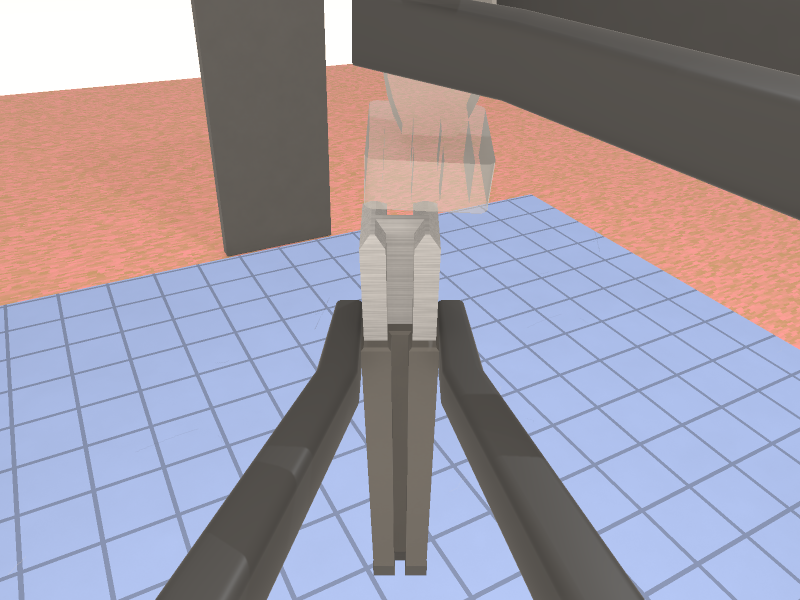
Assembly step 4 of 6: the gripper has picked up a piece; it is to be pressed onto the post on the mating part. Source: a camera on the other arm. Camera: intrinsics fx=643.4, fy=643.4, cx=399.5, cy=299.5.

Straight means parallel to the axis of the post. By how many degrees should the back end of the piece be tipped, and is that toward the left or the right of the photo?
2.8°, toward the left.

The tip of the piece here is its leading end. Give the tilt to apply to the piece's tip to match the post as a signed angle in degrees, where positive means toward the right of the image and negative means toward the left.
+2.8°
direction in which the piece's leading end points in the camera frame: [-0.05, 0.74, 0.67]
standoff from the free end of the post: 7.6 mm
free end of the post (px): (399,217)

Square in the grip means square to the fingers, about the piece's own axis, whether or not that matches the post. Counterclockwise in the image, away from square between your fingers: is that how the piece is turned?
Yes

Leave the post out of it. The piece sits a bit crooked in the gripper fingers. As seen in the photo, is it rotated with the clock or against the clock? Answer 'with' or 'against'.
against

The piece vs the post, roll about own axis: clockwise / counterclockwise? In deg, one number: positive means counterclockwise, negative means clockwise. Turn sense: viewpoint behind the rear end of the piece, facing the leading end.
-0.4
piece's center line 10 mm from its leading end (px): (428,127)

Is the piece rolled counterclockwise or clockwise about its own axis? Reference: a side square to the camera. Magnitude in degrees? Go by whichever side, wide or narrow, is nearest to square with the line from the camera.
counterclockwise, 3.9 deg

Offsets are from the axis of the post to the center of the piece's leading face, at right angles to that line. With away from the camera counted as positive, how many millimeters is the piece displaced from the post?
1.2 mm
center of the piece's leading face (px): (424,178)
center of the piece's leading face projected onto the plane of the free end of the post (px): (423,213)
